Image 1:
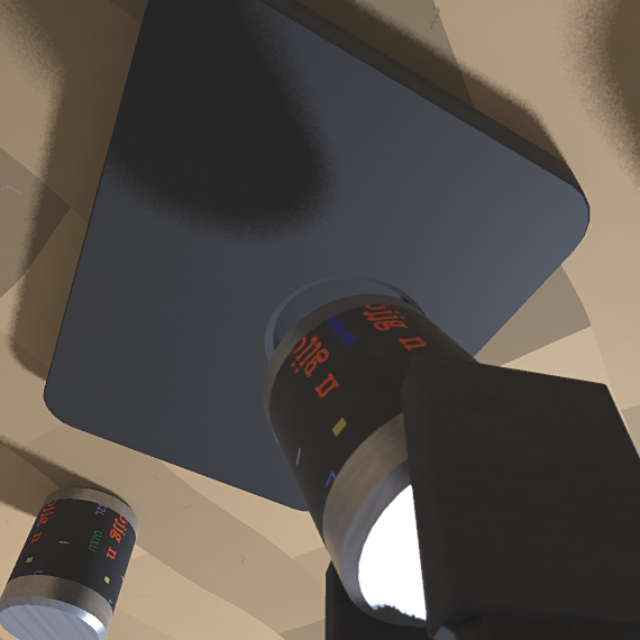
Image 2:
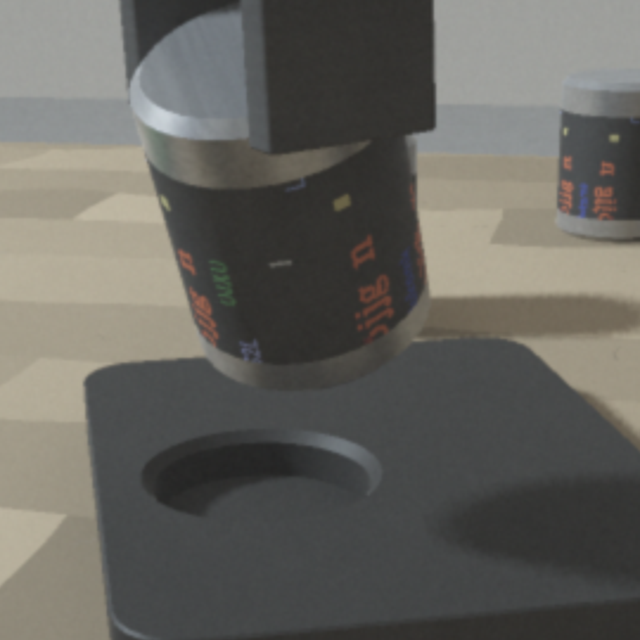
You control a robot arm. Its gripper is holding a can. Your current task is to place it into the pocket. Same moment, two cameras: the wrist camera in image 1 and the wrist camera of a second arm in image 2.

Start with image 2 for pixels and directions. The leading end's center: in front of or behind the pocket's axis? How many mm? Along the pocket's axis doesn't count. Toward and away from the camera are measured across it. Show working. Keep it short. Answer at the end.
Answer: Image 2: leading end at (315, 321), pocket at (261, 471)
Image 1: leading end at (350, 379), pocket at (347, 348)
Let g be the gap along the axis, d the offset away from image 2's camera, and s the offset to the right in image 2
s ≈ 9.8 mm
In image 2 it looks 24.0 mm out along the axis: 0.92 g + 0.38 d - 0.01 s = 24.0
In image 1 it looks 0.9 mm across the axis (right is positive): -0.61 d - 0.79 s = 0.9
Solving: g = 32.0 mm, d = -14.2 mm
So: In front, 14.2 mm

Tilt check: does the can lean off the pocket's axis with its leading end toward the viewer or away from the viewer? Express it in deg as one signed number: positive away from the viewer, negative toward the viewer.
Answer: 22

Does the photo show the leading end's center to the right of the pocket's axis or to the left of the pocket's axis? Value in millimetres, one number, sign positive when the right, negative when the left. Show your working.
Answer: Leading end at (315, 321), pocket at (261, 471)
Gap along the axis ≈ 31.9 mm
Pushed straight in, it lands at (318, 502)
Its miss has a component of 56.4 px to the right
Scale that way ≈ 5.76 px/mm
Offset = 56.4 / 5.76 = 9.8 mm
So: 9.8

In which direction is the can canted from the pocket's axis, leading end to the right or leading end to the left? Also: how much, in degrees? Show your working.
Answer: Leading end at (315, 321)
30 mm back along its center line: (280, 166)
If it were straight, that would be at (312, 135)
The difference has a component of 33.5 px to the left
At about 6.6 px/mm, that's 33.5 / 6.6 = 5.1 mm
Its back end leans asin(5.1 / 30) = 10° that way, so its leading end points to the right
So: Right, 10°
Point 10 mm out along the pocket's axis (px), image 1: (346, 373)
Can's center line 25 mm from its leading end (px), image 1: (401, 448)
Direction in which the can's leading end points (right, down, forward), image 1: [-0.26, -0.54, 0.80]
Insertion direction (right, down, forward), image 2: [0.03, 0.94, 0.34]
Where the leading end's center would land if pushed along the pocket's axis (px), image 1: (352, 291)

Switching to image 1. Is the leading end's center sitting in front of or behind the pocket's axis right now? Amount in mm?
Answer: In front, 17.2 mm

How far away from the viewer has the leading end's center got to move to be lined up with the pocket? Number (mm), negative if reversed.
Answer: 17.2

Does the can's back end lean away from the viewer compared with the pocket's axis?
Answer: No

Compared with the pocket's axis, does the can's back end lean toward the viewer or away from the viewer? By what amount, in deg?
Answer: Toward, 11°
